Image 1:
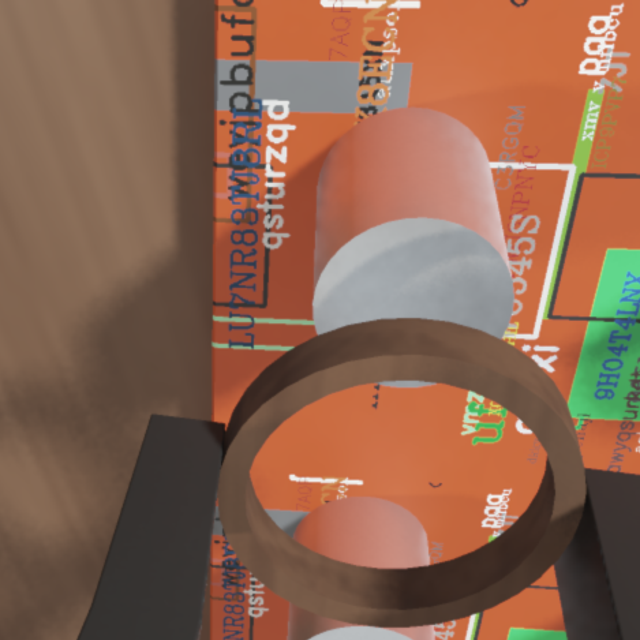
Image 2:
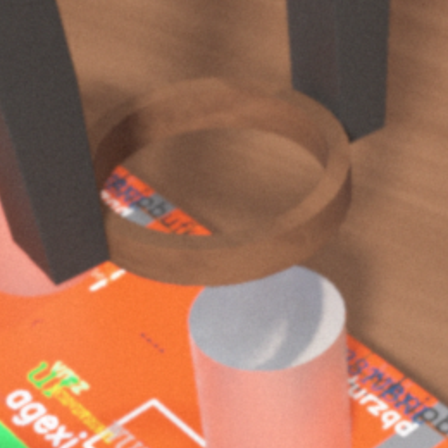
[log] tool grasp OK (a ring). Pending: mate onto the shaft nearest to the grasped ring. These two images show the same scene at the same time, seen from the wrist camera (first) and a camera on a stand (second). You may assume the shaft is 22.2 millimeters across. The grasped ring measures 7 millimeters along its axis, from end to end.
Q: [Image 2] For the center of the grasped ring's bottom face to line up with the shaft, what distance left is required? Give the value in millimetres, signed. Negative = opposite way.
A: -5.3

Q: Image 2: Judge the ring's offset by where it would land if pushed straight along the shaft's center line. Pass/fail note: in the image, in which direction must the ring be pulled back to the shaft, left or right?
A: Right

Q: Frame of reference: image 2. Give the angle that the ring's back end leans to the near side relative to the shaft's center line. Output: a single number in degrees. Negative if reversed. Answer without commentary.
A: 0.0

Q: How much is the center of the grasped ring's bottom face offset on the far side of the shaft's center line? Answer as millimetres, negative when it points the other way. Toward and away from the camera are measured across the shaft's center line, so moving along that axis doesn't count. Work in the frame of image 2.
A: 9.5

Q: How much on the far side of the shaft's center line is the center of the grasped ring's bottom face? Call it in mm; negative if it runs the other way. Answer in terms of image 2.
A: 9.5
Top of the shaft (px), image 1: (411, 307)
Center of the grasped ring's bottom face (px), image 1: (394, 464)
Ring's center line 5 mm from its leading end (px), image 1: (396, 493)
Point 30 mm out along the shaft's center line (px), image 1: (424, 477)
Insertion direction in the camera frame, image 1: [0.12, -0.67, 0.73]
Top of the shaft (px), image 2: (266, 315)
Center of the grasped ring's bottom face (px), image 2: (215, 196)
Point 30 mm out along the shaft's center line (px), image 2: (250, 148)
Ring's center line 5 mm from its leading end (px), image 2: (212, 168)
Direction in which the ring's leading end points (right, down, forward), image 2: [-0.01, 0.74, 0.67]
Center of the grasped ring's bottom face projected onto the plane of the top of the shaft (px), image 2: (224, 275)
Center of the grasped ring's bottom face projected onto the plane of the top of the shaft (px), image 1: (390, 385)

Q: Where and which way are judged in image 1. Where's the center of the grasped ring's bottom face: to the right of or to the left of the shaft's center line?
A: Left

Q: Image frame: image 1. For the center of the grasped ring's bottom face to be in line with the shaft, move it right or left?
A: Right
